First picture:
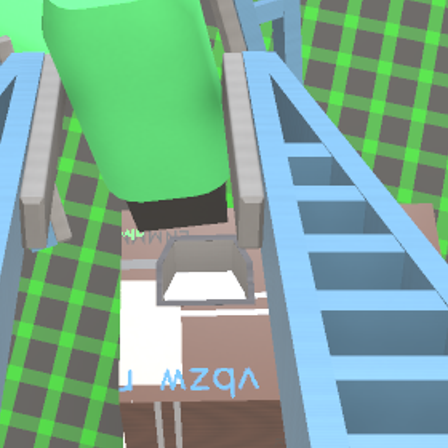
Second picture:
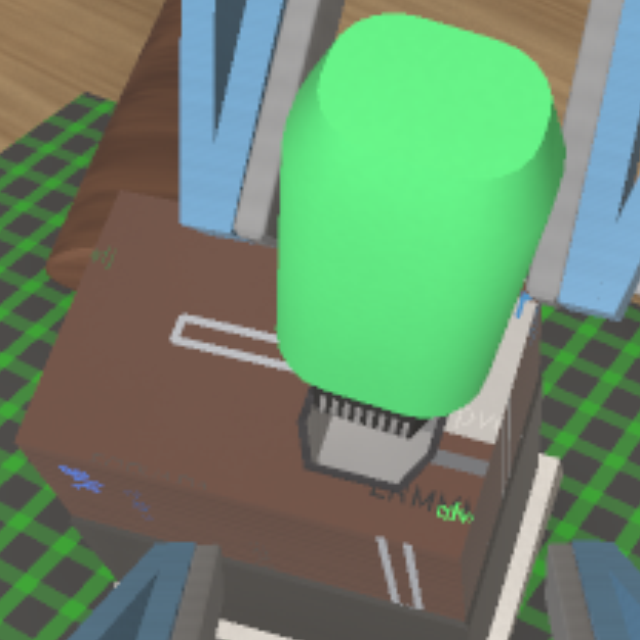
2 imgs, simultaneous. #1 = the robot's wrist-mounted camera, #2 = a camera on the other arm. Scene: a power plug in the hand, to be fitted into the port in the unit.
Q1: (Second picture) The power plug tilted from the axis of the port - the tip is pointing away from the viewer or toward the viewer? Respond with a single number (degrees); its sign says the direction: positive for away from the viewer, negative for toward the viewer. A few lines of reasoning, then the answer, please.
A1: Tip at (378, 377)
30 mm back along its center line: (411, 214)
If it were straight, that would be at (345, 194)
The difference has a component of 29.2 px toward the viewer
At about 12.11 px/mm, that's 29.2 / 12.11 = 2.4 mm
Its tail end leans asin(2.4 / 30) = 5° that way, so its tip points away from the viewer
Final answer: 5

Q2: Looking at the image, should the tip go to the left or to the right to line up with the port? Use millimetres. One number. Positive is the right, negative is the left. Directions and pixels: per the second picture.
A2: -1.7

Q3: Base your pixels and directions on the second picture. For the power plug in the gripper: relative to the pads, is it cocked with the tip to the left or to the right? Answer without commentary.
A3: left

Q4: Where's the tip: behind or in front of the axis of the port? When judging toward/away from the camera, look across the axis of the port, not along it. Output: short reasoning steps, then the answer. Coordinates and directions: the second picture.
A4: The second picture: tip at (378, 377), port at (369, 428)
The first picture: tip at (182, 198), port at (204, 269)
Let g be the gap along the axis, d the offset away from the second picture's camera, and s the offset to the right in the second picture
s ≈ 1.7 mm
In the second picture it looks 4.2 mm out along the axis: 0.4 g + 0.91 d - 0.01 s = 4.2
In the first picture it looks 9.7 mm out along the axis: 0.49 g - 0.77 d - 0.41 s = 9.7
Solving: g = 16.9 mm, d = -2.8 mm
Final answer: in front
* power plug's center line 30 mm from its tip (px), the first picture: (136, 60)
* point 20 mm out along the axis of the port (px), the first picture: (203, 195)
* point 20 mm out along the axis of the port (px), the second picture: (350, 337)
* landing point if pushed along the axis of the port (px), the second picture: (391, 450)
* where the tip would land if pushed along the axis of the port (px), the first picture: (185, 260)
